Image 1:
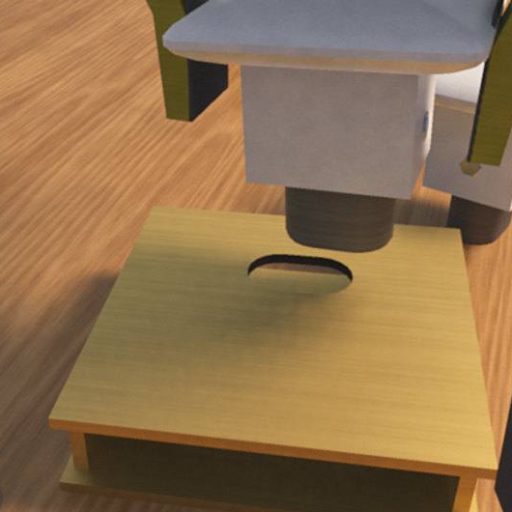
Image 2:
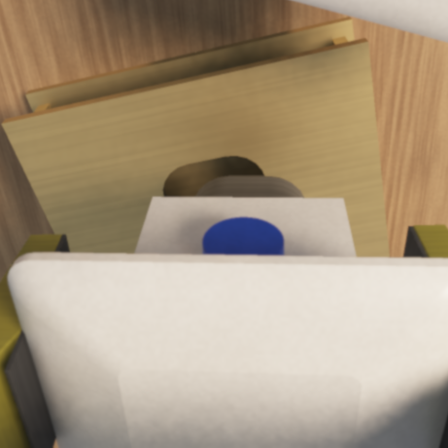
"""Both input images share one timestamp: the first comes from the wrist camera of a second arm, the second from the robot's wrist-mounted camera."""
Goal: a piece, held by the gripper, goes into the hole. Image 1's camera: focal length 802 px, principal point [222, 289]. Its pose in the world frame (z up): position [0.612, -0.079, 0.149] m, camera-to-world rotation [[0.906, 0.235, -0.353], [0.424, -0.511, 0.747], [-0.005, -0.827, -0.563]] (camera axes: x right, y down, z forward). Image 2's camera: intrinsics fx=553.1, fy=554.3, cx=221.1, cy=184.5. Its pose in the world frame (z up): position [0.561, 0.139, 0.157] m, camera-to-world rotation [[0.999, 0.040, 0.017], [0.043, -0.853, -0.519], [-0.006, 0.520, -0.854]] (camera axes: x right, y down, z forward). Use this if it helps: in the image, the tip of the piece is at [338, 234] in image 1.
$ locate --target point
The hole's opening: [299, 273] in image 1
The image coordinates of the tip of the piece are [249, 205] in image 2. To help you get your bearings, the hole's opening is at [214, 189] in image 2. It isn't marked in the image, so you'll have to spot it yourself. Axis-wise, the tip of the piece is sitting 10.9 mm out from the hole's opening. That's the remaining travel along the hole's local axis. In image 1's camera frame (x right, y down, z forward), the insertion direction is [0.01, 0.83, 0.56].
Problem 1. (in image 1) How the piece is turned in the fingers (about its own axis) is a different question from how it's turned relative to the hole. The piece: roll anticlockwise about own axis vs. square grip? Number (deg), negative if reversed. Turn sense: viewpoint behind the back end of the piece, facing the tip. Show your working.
Across its tip, its midline runs from [290, 228] to [389, 240]
Square in the fingers, that would run from [290, 228] to [389, 240]
So it's rolled about 0°
Answer: 0
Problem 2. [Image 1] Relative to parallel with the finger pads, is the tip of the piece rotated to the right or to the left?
Right
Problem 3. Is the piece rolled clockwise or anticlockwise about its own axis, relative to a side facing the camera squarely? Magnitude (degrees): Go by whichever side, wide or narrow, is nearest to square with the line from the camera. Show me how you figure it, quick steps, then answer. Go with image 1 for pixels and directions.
Across its tip, its midline runs from [290, 228] to [389, 240]
Square to the camera, that would run from [288, 233] to [390, 234]
So it's rolled about 13° clockwise
Answer: 13 degrees clockwise
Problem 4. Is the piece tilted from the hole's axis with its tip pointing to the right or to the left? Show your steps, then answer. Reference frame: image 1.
Tip at [338, 234]
50 mm back along its center line: [343, 6]
If it were straight, that would be at [359, 7]
The difference has a component of 15.6 px to the left
At about 5.27 px/mm, that's 15.6 / 5.27 = 3.0 mm
Its back end leans asin(3.0 / 50) = 3° that way, so its tip points to the right
Answer: Right
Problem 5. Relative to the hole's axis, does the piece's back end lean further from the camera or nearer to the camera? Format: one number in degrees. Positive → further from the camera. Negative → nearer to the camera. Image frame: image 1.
+1
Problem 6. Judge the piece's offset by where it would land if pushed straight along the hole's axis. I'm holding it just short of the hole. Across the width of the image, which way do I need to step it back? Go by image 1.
To the left.
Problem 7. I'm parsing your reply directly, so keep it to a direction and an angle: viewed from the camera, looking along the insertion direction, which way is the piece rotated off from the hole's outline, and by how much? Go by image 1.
clockwise 11°
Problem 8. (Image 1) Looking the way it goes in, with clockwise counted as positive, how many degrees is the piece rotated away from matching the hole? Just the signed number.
+11
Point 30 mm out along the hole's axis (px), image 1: [306, 155]
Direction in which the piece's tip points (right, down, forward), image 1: [0.06, 0.84, 0.54]
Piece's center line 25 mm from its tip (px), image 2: [246, 283]
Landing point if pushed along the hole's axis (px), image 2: [248, 180]
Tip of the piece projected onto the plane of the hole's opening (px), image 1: [335, 274]
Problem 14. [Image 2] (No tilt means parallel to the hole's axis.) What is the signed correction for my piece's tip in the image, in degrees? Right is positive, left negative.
-4°
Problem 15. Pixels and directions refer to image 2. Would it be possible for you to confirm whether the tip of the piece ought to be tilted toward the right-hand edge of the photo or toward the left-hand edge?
It ought to be tilted toward the left-hand edge.
